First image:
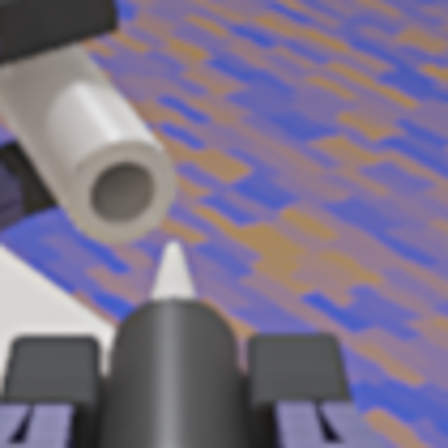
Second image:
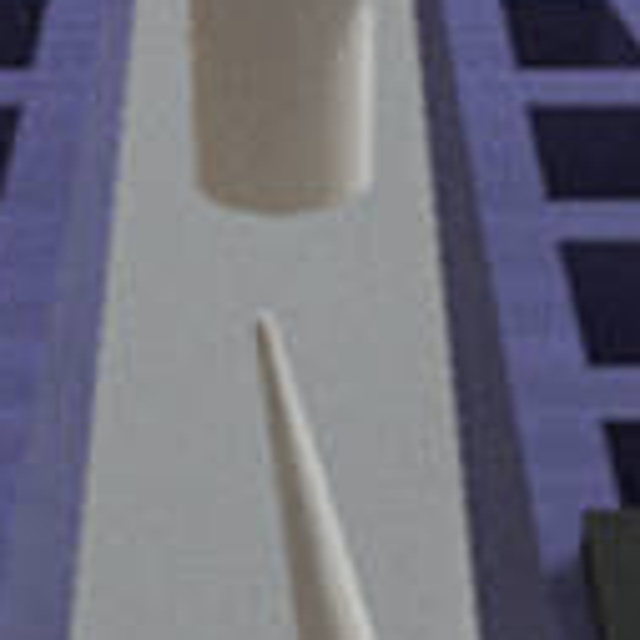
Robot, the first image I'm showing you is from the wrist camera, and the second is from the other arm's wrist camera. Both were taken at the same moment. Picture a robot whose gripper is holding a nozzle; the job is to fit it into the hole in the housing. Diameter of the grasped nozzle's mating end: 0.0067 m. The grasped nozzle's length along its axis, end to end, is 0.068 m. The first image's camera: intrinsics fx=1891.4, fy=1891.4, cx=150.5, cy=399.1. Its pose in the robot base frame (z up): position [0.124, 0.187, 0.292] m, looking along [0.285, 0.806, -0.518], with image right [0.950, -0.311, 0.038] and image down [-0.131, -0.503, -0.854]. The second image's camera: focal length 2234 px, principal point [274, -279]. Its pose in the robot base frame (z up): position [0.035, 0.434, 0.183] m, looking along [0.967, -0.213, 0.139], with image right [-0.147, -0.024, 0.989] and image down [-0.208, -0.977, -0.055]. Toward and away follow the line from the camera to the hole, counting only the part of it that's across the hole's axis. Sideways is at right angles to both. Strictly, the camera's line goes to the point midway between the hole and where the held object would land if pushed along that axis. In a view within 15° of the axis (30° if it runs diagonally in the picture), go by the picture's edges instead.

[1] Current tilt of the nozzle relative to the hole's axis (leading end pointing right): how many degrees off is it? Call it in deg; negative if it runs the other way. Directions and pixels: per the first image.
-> 10

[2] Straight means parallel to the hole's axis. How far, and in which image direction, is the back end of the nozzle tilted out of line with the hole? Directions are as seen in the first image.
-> 10° to the left

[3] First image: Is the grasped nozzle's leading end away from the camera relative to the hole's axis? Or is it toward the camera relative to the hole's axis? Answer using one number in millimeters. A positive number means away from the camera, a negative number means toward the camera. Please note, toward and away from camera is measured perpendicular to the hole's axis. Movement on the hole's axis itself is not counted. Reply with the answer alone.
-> 2.4

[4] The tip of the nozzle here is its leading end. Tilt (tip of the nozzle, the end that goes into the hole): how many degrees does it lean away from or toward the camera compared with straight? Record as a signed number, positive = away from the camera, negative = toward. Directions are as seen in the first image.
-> 19°

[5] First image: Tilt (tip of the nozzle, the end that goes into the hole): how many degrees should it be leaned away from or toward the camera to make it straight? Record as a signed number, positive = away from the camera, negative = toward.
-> -19°
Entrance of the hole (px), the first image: [122, 193]
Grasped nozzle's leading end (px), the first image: [173, 249]
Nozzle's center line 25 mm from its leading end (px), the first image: [173, 330]
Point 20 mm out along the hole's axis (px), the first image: [181, 275]
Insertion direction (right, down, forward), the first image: [-0.31, -0.51, 0.80]
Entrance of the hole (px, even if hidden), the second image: [282, 180]
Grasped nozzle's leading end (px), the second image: [261, 316]
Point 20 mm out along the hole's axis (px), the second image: [287, 433]
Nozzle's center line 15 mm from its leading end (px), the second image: [307, 520]
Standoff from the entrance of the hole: 11.5 mm
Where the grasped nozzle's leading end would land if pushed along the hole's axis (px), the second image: [258, 170]
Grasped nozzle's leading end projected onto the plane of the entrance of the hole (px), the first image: [140, 203]

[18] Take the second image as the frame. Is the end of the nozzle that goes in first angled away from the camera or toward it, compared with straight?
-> away

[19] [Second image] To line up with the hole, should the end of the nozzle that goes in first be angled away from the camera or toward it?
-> toward
